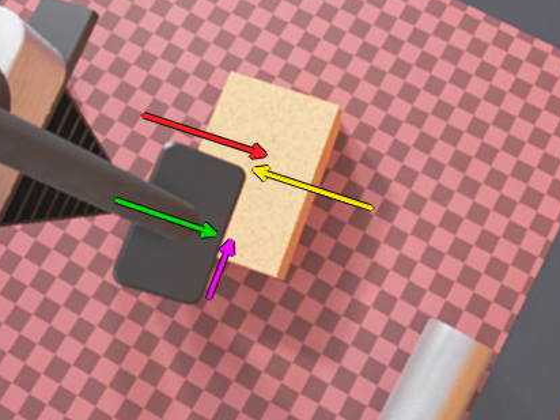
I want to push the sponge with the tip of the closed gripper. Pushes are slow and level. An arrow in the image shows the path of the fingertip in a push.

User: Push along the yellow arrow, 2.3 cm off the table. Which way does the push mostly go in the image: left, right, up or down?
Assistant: left

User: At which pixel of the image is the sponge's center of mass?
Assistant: (257, 175)

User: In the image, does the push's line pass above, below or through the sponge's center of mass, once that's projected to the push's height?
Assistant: Through it

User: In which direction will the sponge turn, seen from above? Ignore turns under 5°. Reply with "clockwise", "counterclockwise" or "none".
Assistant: none
